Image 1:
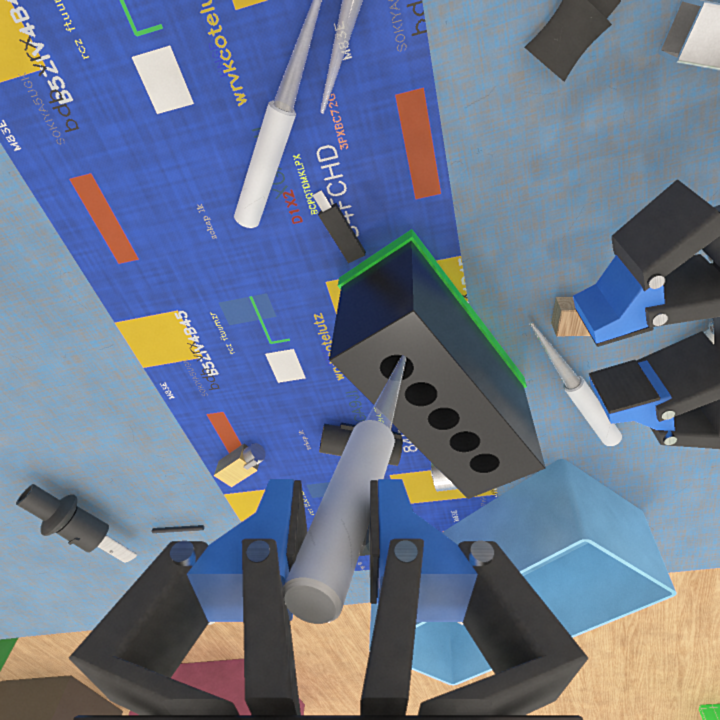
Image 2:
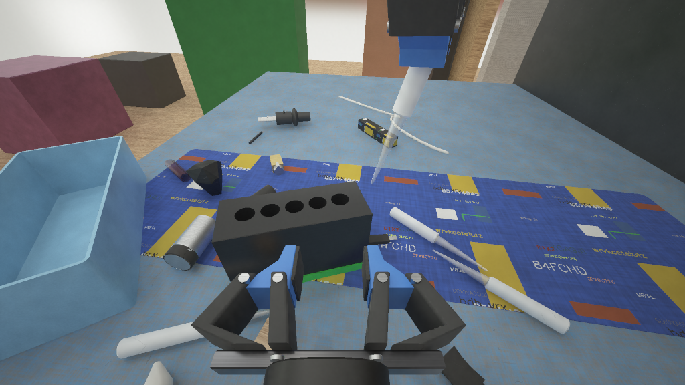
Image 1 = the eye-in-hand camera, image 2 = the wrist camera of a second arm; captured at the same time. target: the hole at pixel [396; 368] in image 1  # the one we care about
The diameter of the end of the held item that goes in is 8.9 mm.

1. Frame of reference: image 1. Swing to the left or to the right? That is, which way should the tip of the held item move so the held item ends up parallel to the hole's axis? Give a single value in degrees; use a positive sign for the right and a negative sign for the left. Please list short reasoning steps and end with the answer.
Tip at (403, 357)
50 mm back along its center line: (376, 430)
If it were straight, that would be at (404, 459)
The difference has a component of 28.0 px to the left
At about 3.33 px/mm, that's 28.0 / 3.33 = 8.4 mm
Its rear end leans asin(8.4 / 50) = 10° that way, so its tip points to the right
Answer: -10
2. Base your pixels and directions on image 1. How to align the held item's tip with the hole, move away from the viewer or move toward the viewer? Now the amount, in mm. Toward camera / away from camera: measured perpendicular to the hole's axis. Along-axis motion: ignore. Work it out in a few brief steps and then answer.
Image 1: tip at (403, 357), hole at (396, 368)
Image 2: tip at (371, 183), hole at (340, 199)
Let g be the gap along the axis, d the offset away from image 1's camera, and s the offset to the right in image 1
s ≈ 2.8 mm
In image 1 it looks -3.9 mm out along the axis: 0.63 g + 0.77 d - 0.01 s = -3.9
In image 2 it looks 23.6 mm across the axis (right is positive): -0.94 d - 0.34 s = 23.6
Solving: g = 25.8 mm, d = -26.1 mm
Answer: away, 26.1 mm
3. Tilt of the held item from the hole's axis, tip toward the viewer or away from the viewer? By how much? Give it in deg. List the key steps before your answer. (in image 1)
Tip at (403, 357)
50 mm back along its center line: (376, 430)
If it were straight, that would be at (404, 459)
The difference has a component of 23.8 px toward the viewer
At about 2.28 px/mm, that's 23.8 / 2.28 = 10.4 mm
Its rear end leans asin(10.4 / 50) = 12° that way, so its tip points away from the viewer
Answer: away, 12 degrees
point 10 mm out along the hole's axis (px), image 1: (396, 382)
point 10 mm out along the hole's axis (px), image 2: (340, 189)
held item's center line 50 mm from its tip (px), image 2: (398, 119)
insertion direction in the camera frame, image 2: [-0.03, 0.78, 0.63]
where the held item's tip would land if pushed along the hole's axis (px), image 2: (368, 208)
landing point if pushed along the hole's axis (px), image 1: (403, 319)
